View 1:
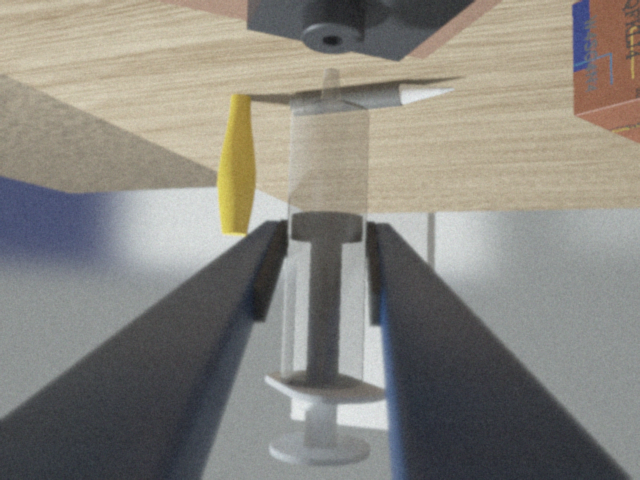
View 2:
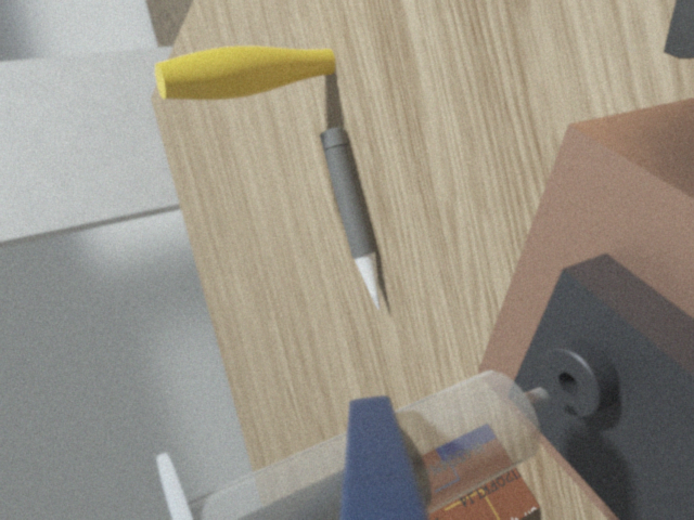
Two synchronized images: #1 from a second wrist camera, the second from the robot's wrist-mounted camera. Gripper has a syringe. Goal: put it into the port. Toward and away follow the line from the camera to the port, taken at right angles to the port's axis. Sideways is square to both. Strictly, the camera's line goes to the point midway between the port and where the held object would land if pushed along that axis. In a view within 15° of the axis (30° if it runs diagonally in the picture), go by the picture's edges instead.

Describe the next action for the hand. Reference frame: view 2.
It's lined up and straight, so slide it straight in.
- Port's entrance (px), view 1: (332,40)
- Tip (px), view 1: (331,71)
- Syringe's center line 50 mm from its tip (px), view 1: (325,261)
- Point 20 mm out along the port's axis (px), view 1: (330,114)
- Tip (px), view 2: (543,396)
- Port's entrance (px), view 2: (568,383)
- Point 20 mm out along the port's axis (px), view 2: (504,414)
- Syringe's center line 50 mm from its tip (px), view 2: (354,488)
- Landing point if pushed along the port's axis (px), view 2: (568,383)
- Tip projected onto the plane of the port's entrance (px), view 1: (332,40)
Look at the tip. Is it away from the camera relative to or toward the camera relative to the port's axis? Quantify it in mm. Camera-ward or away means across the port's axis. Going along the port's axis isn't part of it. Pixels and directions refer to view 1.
Toward, 0.2 mm
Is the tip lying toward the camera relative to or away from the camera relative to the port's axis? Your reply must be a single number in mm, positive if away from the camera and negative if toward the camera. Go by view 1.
-0.2
